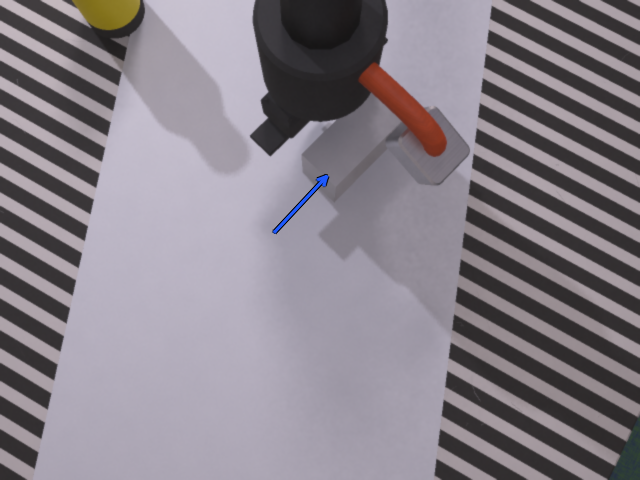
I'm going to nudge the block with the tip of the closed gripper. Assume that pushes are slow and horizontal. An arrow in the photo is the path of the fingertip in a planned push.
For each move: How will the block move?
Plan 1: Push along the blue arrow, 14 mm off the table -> It slides along with almost no turn.
